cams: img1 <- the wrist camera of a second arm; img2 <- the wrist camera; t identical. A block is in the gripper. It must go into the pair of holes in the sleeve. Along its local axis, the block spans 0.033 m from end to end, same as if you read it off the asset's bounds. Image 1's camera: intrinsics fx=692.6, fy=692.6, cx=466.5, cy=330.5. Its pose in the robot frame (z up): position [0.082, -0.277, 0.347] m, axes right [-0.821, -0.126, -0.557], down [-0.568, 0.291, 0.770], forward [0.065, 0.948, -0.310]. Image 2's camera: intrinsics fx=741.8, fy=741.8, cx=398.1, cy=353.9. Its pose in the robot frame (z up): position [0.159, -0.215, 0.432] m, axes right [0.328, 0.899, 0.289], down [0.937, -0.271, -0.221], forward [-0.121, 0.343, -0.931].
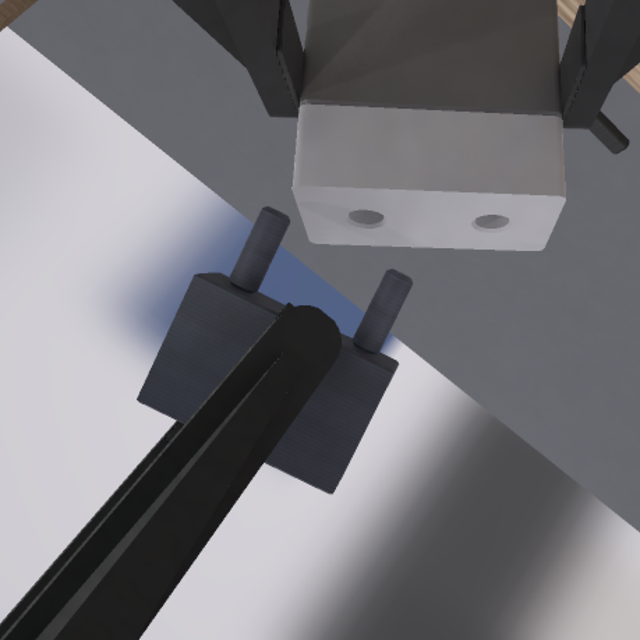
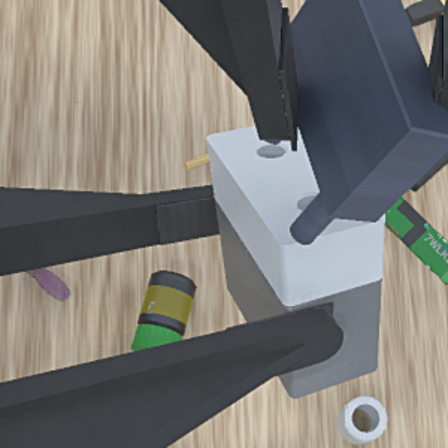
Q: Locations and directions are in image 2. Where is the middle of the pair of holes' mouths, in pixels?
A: [290, 174]
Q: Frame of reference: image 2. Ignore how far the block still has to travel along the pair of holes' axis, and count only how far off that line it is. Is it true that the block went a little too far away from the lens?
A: No
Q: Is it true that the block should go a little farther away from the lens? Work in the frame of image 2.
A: Yes
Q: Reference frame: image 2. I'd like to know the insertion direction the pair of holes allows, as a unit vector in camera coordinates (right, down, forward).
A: [-0.06, 0.71, 0.70]
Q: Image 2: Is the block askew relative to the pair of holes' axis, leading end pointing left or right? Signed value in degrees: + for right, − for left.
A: -30
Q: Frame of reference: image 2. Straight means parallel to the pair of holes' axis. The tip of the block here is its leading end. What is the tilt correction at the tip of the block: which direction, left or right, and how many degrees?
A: Right, 30°
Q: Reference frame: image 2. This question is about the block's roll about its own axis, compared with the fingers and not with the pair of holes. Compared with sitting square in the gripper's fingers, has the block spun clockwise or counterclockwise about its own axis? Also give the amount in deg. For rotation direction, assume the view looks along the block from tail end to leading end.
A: counterclockwise, 22°
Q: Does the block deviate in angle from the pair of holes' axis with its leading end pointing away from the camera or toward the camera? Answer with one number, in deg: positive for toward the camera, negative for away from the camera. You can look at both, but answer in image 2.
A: -17
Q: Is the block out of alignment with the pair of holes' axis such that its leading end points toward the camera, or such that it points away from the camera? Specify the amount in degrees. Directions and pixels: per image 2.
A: away, 17°
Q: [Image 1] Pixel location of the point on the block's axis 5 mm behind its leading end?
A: [325, 273]
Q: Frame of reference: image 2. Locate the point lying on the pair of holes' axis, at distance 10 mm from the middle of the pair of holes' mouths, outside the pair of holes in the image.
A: [288, 125]
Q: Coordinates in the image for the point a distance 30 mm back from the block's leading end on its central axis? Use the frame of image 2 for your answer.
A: [385, 58]
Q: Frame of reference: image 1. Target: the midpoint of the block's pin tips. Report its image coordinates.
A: [340, 242]
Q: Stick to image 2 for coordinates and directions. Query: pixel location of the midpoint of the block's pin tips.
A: [283, 184]
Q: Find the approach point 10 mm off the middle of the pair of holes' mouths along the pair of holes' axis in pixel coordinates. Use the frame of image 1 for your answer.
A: [428, 280]
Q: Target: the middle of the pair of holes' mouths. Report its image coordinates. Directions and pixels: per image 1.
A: [429, 221]
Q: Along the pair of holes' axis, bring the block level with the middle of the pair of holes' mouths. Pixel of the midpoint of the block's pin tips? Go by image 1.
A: [342, 199]
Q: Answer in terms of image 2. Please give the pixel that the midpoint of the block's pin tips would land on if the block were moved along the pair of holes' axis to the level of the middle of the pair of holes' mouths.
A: [285, 219]
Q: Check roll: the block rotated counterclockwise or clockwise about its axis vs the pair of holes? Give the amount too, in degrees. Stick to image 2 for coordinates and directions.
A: clockwise, 1°
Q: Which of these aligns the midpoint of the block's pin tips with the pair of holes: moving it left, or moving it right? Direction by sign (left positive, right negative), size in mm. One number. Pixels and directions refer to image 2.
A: -1
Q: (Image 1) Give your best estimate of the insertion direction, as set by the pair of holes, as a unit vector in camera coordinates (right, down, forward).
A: [0.00, -0.96, 0.29]
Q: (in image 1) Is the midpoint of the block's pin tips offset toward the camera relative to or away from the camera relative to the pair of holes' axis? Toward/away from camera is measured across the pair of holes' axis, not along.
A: toward
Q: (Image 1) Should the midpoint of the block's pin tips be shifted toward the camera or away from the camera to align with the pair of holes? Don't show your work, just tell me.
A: away
